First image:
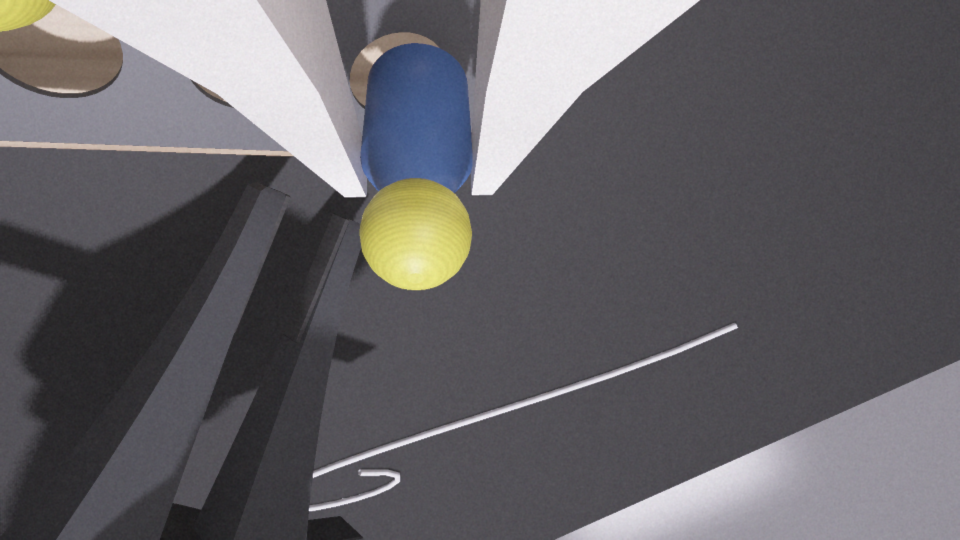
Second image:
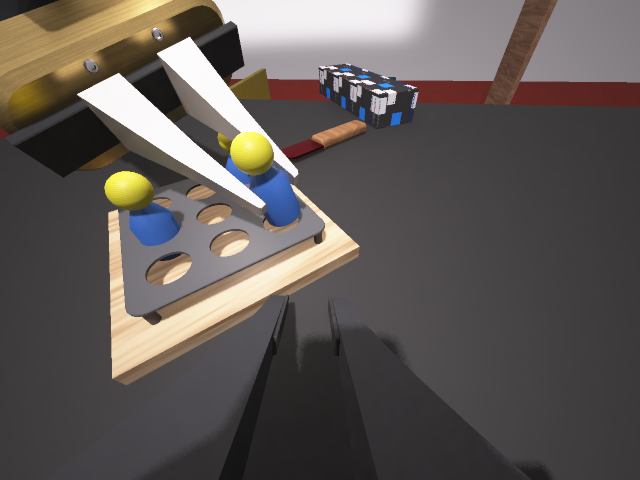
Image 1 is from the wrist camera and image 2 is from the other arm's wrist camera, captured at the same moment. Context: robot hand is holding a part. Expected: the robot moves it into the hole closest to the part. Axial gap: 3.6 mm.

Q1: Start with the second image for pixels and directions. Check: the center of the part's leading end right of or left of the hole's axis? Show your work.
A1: Leading end at (283, 213), hole at (280, 220)
Gap along the axis ≈ 3.6 mm
Pushed straight in, it lands at (284, 218)
Its miss has a component of 4.4 px right
Scale that way ≈ 1.72 px/mm
Offset = 4.4 / 1.72 = 2.6 mm
Final answer: Right
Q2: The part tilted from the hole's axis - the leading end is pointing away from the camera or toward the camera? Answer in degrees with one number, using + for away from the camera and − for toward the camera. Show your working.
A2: If it were straight, the part would be seen about 53° from end-on
It's seen about 47° from end-on
Its back end leans 53 - 47 = 6° toward the camera, so its leading end points away from the camera
Final answer: +6
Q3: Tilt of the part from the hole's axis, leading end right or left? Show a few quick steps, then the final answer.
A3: Leading end at (283, 213)
30 mm back along its center line: (262, 172)
If it were straight, that would be at (274, 165)
The difference has a component of 13.2 px left
At about 2.09 px/mm, that's 13.2 / 2.09 = 6.3 mm
Its back end leans asin(6.3 / 30) = 12° that way, so its leading end points right
Final answer: Right
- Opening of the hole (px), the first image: (399, 78)
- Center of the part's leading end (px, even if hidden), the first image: (418, 86)
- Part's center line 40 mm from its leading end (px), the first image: (416, 232)
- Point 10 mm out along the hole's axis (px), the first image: (410, 108)
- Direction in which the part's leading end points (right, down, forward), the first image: [-0.05, -0.79, 0.61]
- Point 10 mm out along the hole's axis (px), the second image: (277, 206)
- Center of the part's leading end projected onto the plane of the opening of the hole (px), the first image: (414, 76)
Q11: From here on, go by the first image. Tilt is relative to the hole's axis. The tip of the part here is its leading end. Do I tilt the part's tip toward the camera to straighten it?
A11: Yes.
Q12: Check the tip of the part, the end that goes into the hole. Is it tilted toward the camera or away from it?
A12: Away from it
